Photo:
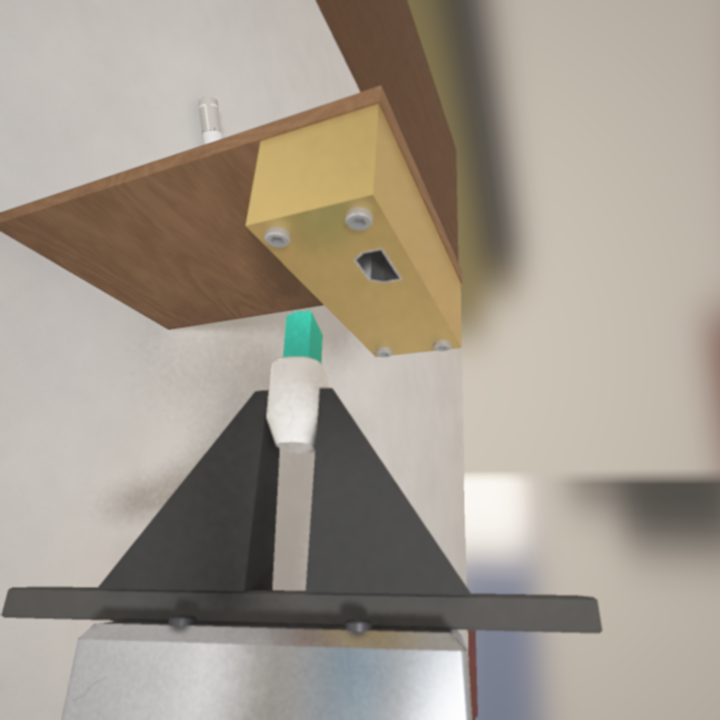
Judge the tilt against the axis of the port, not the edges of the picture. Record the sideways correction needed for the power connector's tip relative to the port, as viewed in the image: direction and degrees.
Right, 3°
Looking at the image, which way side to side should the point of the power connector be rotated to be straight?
Right
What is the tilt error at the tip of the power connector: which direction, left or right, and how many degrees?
Left, 3°
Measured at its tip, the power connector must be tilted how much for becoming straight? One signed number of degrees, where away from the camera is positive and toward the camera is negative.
-2°
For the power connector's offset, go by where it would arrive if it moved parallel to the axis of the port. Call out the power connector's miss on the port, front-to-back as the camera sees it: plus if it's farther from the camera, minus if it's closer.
+7.3 mm
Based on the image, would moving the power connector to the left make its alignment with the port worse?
Yes
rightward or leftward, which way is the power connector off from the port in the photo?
leftward
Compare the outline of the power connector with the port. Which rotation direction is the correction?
Counterclockwise
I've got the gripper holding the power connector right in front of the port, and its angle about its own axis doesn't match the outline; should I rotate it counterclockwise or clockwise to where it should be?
Rotate it 15° counterclockwise.
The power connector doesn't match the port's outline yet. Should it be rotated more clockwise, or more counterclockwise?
It should be rotated more counterclockwise.
